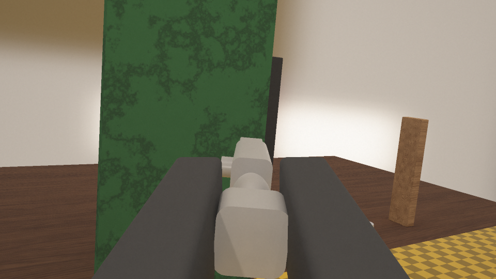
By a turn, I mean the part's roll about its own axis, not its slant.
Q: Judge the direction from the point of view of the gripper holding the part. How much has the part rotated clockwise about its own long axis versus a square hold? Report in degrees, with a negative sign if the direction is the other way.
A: 5
